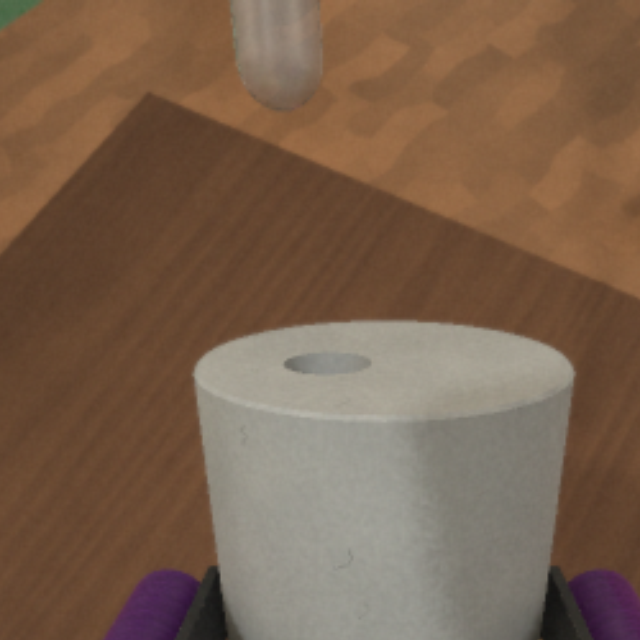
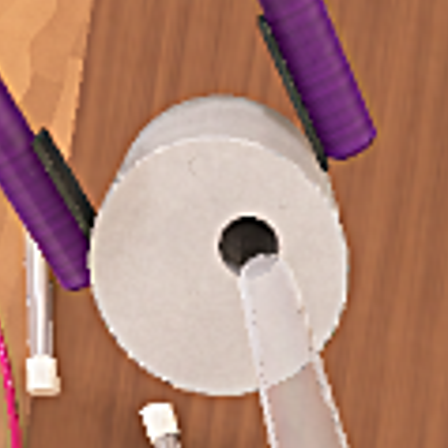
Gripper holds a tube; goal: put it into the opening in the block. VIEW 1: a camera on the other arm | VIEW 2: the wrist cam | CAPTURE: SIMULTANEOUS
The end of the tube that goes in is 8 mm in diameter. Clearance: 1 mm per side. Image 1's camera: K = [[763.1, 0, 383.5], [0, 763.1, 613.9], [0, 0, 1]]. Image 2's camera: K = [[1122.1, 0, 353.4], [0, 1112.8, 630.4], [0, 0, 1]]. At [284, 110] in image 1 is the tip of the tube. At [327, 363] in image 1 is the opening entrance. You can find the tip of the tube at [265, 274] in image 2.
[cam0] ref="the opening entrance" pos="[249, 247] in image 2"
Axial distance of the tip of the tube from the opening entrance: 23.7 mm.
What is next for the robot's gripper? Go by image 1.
Swing the tube's tail end 2° right and 5° to the near side, pivoting on its tip. Shift the tube 3.2 mm right. Then slide it straight in.
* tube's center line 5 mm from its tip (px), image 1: [278, 45]
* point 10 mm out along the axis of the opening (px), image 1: [324, 266]
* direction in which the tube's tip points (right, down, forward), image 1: [0.04, 0.89, 0.45]
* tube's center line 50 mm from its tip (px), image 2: [304, 429]
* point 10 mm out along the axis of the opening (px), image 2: [248, 264]
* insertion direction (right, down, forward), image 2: [-0.07, -0.55, 0.83]
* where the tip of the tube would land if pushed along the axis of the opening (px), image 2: [264, 234]
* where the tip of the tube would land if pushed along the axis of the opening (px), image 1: [298, 365]

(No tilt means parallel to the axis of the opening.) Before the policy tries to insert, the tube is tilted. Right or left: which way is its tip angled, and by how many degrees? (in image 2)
Left, 4 degrees

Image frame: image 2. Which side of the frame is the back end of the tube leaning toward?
Right

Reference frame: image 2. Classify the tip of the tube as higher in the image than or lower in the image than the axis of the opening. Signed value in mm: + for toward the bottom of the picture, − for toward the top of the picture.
-2.1
